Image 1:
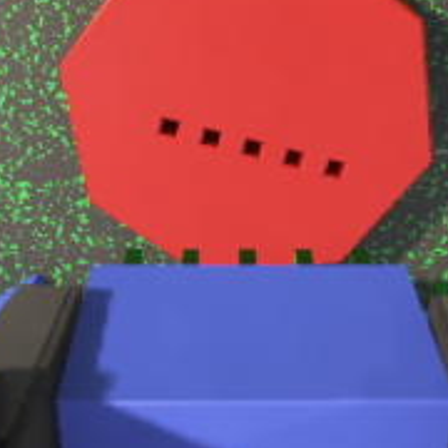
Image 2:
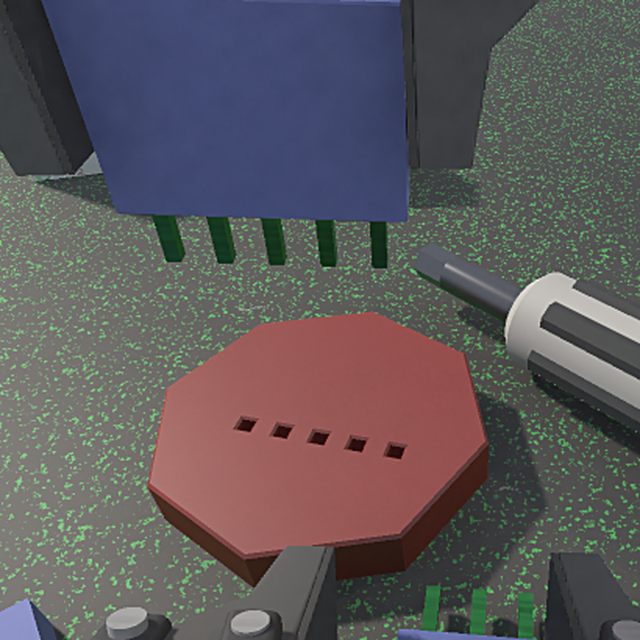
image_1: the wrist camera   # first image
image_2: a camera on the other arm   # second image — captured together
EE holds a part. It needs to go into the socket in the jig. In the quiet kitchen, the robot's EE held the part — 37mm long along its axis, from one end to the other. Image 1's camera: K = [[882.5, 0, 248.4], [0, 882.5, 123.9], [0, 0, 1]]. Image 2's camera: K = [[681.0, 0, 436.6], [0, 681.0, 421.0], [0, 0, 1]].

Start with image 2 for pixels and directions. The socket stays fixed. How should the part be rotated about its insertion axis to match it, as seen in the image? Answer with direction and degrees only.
clockwise 14 degrees
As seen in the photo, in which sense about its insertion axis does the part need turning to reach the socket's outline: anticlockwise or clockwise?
clockwise
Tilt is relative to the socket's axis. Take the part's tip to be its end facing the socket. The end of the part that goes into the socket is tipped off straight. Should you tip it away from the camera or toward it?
toward
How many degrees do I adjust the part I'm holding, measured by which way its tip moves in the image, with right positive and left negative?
3°
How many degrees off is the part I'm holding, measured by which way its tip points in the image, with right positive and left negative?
-3°
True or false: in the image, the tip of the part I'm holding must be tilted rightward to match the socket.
True
